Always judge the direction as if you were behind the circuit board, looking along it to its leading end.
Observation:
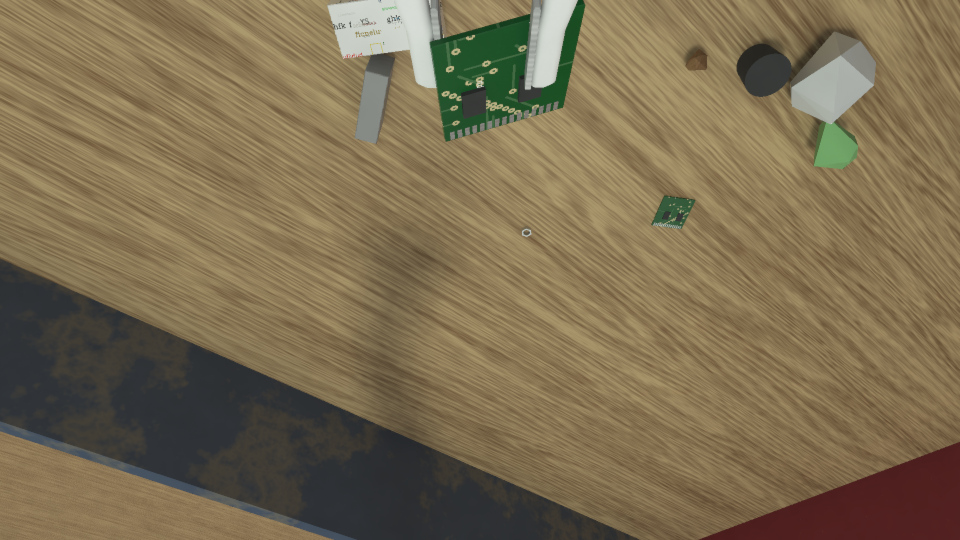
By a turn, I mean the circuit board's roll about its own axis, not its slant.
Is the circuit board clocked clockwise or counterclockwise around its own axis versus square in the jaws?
counterclockwise

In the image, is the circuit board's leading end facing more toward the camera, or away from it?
away
